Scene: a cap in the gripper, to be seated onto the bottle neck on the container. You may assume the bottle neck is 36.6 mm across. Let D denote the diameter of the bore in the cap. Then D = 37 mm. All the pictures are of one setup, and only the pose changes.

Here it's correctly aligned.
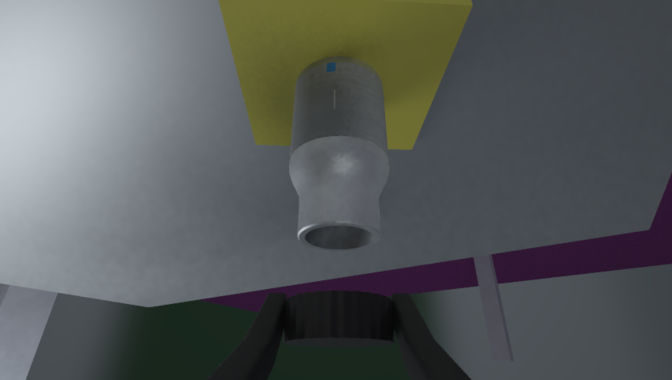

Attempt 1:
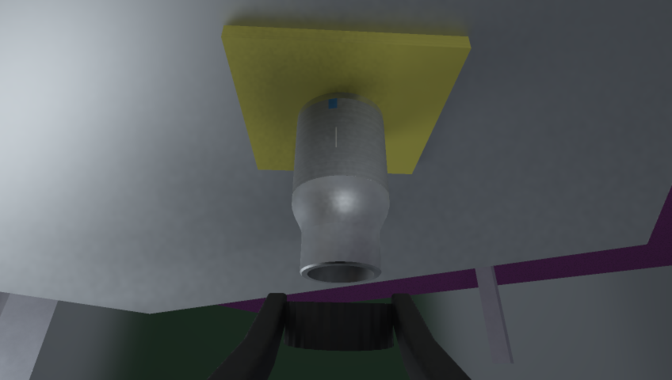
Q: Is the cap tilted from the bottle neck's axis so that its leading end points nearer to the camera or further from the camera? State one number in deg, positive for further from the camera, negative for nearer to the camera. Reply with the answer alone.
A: -10
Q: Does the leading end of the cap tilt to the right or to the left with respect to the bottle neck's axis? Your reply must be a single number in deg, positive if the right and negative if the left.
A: 1
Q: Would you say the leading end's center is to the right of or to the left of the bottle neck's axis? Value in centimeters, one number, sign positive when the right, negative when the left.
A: -0.06
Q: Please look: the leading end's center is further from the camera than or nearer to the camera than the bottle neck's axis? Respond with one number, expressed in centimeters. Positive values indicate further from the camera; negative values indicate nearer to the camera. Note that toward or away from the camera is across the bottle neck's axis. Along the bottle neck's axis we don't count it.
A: -1.13
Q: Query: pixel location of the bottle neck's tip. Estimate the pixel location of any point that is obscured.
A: (340, 274)
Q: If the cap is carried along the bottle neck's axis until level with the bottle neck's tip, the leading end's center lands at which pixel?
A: (339, 267)
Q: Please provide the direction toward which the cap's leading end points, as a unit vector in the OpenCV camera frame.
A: [0.02, -0.95, 0.30]
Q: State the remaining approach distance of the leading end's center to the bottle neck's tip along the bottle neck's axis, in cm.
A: 1.40 cm

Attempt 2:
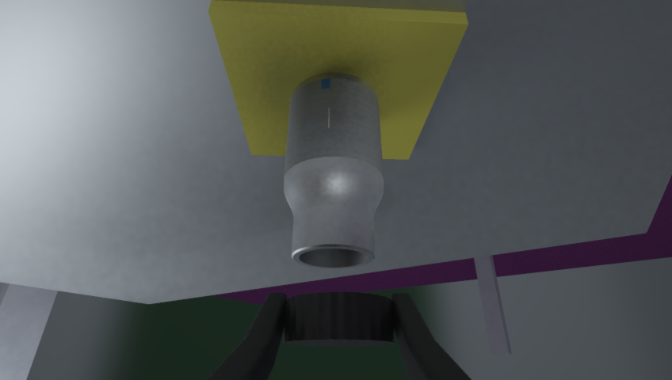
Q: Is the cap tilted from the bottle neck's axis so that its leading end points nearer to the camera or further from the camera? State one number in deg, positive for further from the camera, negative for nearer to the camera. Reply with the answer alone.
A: 0
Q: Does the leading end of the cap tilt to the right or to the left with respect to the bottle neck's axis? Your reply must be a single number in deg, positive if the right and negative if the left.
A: 0
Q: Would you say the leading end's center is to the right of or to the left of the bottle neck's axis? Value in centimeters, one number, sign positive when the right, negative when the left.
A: 0.25
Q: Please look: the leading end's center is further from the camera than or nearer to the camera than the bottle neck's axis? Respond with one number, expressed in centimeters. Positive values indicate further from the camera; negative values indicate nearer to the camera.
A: -0.47
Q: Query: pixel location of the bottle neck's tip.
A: (333, 258)
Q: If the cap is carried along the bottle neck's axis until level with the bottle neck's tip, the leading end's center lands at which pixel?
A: (339, 255)
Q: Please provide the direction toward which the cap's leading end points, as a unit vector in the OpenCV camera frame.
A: [0.00, -0.89, 0.45]
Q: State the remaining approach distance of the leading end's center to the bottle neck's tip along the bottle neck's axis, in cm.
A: 1.90 cm

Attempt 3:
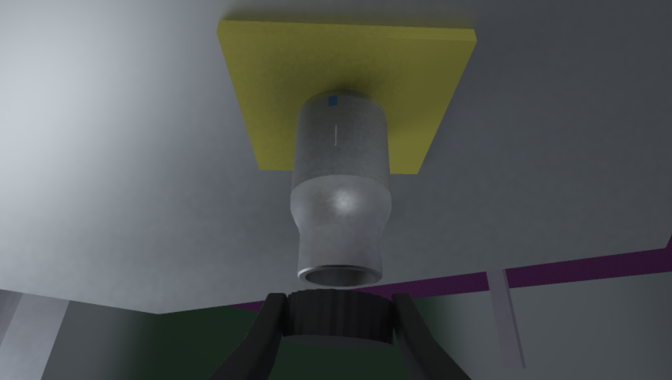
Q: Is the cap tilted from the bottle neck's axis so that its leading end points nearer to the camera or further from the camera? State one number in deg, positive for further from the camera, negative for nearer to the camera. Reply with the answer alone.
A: 1
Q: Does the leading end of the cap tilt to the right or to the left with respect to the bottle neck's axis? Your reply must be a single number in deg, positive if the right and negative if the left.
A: 3
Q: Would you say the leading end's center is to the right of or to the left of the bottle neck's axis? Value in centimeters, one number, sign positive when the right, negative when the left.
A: 0.02
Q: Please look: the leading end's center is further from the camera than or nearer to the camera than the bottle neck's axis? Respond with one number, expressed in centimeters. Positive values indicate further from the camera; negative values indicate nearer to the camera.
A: -0.54
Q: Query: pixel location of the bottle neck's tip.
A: (339, 278)
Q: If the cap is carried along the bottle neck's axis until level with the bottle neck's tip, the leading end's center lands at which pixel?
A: (340, 275)
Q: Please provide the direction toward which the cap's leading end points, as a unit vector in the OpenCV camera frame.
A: [0.07, -0.87, 0.49]
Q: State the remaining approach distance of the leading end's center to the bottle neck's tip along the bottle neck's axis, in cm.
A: 1.08 cm

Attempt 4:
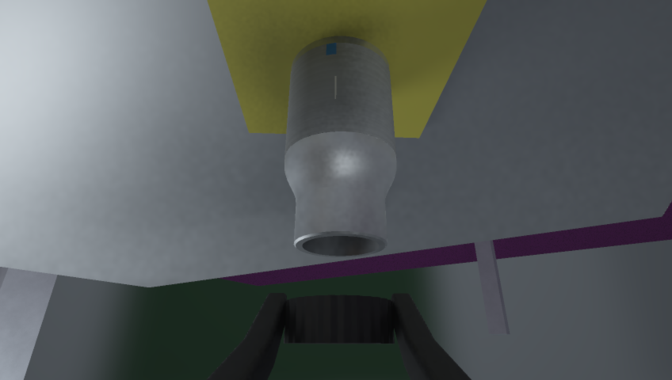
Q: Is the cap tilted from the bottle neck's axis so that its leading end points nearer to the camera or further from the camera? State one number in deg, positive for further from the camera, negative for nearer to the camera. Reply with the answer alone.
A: 0
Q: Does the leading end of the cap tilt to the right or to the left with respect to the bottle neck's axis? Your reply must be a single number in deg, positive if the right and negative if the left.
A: 0
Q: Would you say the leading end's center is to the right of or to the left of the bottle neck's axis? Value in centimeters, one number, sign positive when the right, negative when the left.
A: -0.06
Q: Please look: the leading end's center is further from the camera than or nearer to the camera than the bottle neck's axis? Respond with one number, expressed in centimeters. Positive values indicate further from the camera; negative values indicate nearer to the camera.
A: 1.26
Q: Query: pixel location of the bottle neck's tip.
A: (340, 246)
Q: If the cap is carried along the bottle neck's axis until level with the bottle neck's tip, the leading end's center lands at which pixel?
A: (339, 254)
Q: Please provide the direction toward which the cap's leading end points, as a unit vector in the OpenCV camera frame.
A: [0.00, -0.91, 0.41]
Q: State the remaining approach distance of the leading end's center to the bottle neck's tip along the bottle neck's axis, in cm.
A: 1.93 cm

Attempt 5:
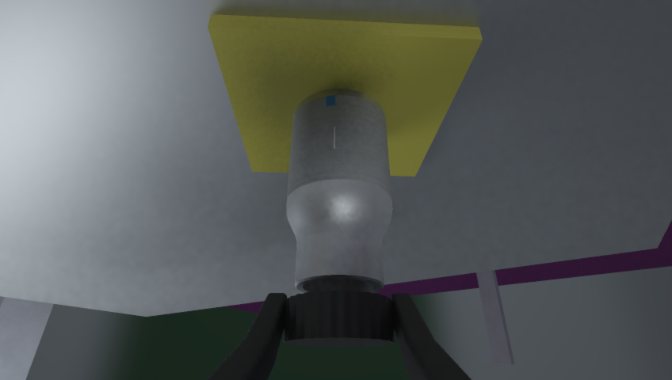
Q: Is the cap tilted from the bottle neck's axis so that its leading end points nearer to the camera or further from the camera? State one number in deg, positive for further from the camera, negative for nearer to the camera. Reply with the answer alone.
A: 0
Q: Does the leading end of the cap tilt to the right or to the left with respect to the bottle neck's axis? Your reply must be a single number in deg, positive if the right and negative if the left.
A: 0
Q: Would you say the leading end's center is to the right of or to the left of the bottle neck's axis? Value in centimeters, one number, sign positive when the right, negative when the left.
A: -0.01
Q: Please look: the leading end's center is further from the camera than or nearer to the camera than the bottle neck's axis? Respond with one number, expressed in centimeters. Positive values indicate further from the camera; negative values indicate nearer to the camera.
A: 0.00
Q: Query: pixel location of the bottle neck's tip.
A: (339, 288)
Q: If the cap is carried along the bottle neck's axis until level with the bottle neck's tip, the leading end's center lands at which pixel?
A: (339, 288)
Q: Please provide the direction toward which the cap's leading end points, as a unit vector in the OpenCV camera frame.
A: [0.00, -0.88, 0.47]
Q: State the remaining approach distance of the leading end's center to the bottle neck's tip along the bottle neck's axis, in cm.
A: 0.55 cm

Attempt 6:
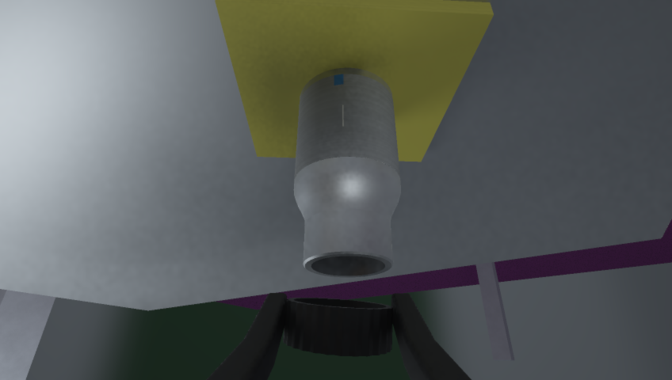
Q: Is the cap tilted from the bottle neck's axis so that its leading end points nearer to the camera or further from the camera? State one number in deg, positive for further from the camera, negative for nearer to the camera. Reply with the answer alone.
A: -14
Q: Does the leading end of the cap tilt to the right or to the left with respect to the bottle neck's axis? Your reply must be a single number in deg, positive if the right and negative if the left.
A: 4
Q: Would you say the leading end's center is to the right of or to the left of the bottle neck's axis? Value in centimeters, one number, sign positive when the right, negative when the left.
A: -0.34
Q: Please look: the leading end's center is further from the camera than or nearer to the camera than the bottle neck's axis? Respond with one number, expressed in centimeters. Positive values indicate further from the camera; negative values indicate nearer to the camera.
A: 0.48
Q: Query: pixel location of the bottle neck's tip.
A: (348, 266)
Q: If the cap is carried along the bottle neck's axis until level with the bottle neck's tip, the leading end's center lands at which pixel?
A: (339, 270)
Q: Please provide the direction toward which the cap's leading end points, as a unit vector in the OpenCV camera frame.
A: [0.07, -0.97, 0.23]
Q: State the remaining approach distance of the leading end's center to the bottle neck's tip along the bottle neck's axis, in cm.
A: 1.32 cm

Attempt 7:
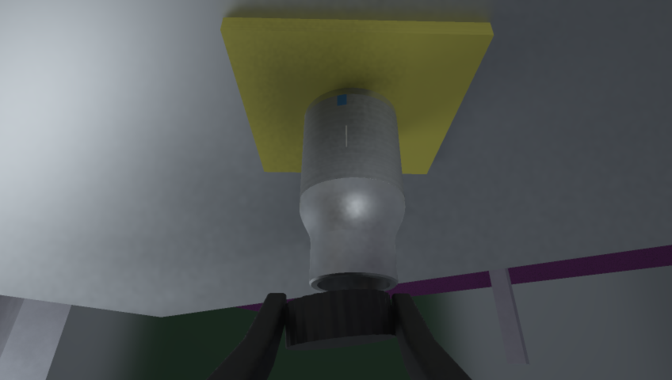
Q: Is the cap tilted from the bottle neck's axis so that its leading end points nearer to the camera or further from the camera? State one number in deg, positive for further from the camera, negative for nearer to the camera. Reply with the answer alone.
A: 0
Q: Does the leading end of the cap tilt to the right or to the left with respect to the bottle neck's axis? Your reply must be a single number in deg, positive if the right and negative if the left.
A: -6
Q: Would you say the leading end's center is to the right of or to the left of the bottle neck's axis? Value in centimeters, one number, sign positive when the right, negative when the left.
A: -0.66
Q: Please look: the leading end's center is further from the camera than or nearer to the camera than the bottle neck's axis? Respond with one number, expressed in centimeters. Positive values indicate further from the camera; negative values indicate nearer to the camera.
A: -0.06
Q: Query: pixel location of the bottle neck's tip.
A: (353, 285)
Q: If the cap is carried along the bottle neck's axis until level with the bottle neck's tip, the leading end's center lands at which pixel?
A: (337, 285)
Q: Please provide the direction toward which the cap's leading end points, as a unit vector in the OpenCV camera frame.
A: [-0.10, -0.88, 0.47]
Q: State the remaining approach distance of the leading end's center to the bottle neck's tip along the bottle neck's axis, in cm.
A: 0.66 cm
